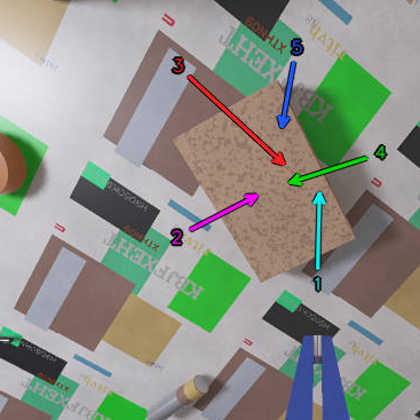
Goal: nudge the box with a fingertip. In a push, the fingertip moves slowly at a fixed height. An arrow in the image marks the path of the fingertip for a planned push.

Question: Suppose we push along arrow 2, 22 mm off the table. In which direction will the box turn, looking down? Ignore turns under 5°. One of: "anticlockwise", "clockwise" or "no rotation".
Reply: no rotation
